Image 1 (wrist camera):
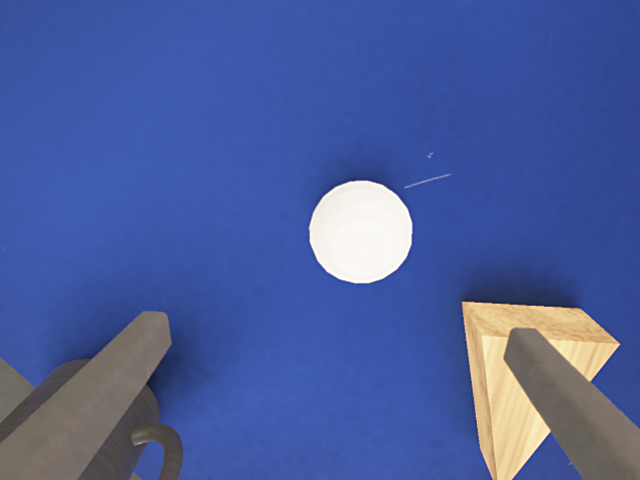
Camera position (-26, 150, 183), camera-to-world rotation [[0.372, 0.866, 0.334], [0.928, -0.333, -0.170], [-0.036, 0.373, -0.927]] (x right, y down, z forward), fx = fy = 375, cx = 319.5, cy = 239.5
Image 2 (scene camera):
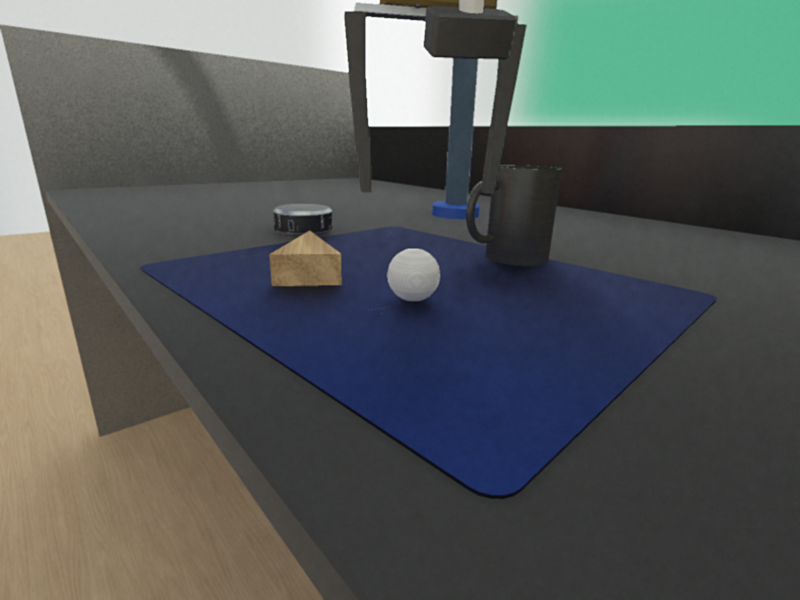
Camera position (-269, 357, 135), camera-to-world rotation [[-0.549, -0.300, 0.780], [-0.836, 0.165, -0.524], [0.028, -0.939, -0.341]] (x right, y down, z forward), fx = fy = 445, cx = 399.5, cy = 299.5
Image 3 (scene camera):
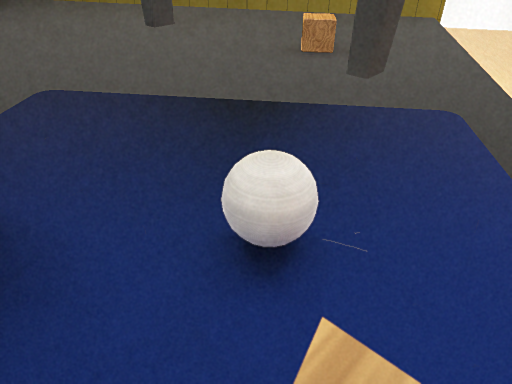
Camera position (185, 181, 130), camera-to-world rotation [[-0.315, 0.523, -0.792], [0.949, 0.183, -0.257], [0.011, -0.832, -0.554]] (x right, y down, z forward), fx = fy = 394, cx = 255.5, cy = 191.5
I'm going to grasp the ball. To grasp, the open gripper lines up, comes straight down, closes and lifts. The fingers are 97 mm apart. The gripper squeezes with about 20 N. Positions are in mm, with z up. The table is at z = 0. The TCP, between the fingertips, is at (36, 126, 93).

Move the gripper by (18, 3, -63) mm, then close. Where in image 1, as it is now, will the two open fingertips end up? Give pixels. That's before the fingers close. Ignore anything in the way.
(250, 277) and (462, 285)

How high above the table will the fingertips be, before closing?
30 mm

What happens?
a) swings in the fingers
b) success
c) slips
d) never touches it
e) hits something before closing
c
